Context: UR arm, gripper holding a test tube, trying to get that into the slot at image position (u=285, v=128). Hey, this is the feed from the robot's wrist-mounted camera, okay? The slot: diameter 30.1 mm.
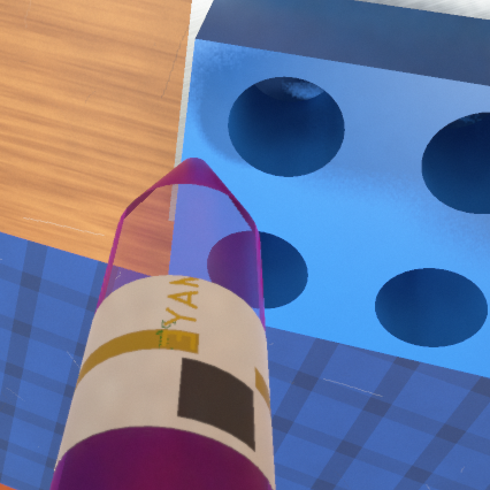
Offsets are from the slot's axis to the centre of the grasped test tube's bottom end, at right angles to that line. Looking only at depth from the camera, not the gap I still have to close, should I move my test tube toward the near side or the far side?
Toward the near side.

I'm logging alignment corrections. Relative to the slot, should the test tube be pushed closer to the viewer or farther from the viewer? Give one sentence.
It should be pushed closer to the viewer.

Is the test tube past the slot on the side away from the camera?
Yes

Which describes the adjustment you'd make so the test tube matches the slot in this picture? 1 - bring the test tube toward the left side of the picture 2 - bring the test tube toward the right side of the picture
2

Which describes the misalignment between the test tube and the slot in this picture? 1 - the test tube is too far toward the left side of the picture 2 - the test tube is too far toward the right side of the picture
1

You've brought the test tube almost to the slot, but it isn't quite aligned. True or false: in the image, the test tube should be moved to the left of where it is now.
False

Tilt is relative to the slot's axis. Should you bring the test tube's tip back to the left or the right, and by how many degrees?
The right, 7°

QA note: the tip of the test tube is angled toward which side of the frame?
Left
